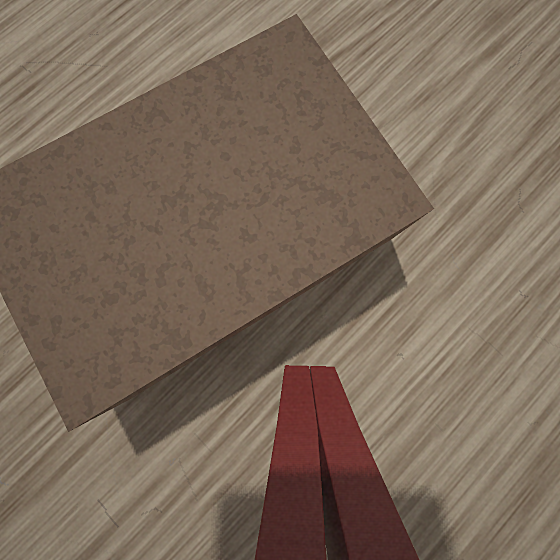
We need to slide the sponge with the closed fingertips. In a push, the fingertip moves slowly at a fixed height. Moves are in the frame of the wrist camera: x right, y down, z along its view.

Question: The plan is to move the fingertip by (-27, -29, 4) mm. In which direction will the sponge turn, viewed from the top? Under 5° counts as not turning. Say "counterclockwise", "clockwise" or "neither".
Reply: clockwise

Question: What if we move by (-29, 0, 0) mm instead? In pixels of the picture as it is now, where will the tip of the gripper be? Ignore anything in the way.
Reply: (213, 389)

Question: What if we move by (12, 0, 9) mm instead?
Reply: (341, 378)

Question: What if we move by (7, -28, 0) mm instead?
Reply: (330, 294)
